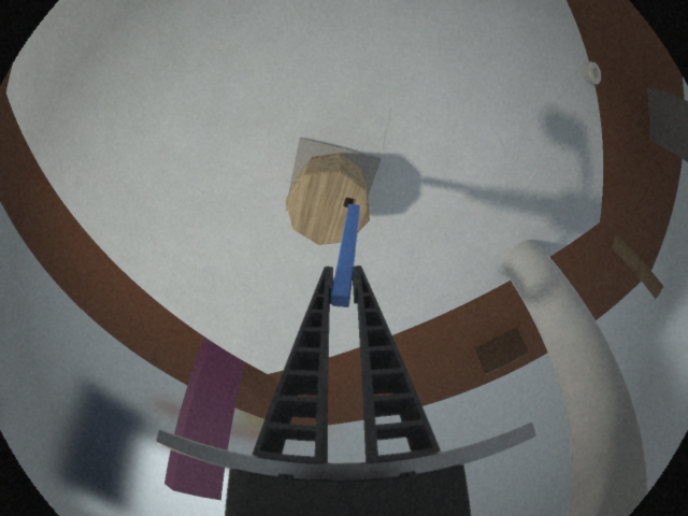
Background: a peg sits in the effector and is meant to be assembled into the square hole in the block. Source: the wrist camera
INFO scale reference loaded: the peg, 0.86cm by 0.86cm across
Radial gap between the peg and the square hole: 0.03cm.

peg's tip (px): (354, 209)
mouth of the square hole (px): (349, 203)
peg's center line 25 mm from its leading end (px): (351, 227)
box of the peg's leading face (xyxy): [348, 204, 359, 214]
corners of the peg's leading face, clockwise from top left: (348, 204), (359, 204), (359, 214), (348, 214)
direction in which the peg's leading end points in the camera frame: [0.11, -0.65, 0.75]
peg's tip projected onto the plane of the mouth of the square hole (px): (353, 200)
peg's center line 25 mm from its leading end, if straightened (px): (356, 226)

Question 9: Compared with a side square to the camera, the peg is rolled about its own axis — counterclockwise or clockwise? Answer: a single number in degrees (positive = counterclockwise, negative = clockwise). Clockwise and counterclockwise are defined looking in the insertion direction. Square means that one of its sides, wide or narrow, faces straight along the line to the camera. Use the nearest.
7

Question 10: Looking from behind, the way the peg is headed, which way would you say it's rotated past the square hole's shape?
Counterclockwise.

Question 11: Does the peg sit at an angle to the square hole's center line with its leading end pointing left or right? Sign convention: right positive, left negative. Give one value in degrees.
7

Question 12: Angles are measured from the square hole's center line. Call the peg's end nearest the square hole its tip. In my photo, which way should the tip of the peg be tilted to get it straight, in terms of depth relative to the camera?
Away from the camera

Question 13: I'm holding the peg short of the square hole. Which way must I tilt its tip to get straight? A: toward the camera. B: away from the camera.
B

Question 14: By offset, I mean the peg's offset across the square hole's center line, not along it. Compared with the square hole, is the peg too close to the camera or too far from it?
Too close

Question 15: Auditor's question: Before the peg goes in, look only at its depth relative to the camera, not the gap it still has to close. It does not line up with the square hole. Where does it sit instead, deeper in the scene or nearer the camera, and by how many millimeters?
Nearer the camera, 2 mm
